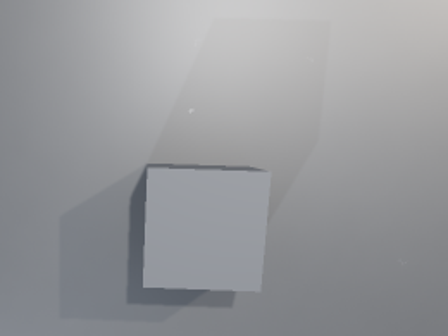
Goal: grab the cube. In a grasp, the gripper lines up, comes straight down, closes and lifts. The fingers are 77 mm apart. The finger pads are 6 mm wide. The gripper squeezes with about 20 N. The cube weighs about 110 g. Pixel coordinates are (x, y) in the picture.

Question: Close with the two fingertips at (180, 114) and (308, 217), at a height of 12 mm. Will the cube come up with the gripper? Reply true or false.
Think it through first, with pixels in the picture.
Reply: Way in: clear.
The fingers overlap it by 37 mm from their tips.
They meet a corner or a slope.
That's too steep for friction to hold.
Answer: false
